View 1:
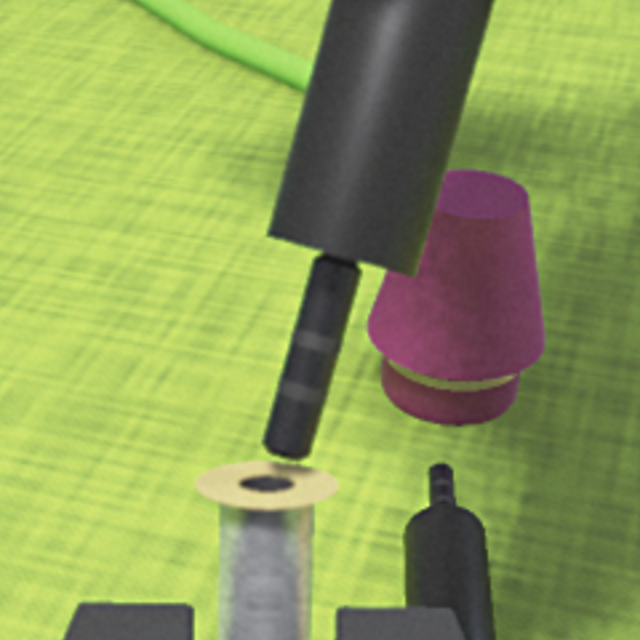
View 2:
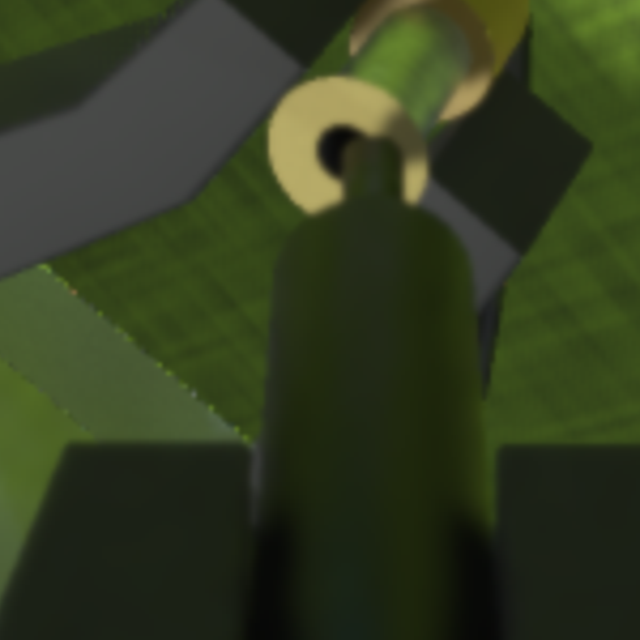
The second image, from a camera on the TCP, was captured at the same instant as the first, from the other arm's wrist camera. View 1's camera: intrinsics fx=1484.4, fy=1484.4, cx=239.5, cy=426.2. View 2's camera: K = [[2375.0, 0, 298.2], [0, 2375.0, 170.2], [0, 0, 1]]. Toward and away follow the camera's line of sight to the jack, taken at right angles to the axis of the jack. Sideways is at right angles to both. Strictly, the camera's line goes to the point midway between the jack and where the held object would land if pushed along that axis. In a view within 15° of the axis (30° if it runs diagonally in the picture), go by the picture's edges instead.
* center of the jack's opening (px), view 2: x=347, y=153
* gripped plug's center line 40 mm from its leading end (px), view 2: x=373, y=602
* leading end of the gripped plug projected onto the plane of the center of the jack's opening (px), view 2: x=380, y=146
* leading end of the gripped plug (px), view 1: x=283, y=456
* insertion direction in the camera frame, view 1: [-0.01, 0.96, 0.29]
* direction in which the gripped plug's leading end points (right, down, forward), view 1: [-0.27, 0.96, 0.12]
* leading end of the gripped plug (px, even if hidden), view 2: x=373, y=156
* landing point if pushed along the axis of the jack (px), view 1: x=283, y=475
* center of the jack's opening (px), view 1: x=266, y=484
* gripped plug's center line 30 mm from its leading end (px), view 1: x=407, y=20
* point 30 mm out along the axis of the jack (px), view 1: x=273, y=21
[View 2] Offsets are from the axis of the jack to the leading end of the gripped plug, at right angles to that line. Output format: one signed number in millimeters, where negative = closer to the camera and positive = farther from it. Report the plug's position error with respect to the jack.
-1.7
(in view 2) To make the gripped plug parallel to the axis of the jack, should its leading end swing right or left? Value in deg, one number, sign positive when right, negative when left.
16
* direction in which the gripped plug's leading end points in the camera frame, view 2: [0.03, -0.47, 0.88]
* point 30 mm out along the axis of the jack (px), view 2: x=150, y=423
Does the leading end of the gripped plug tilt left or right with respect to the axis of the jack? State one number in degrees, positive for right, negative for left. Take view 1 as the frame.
-15
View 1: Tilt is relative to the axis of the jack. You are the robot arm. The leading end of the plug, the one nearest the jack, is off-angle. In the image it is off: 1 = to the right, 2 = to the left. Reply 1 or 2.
2
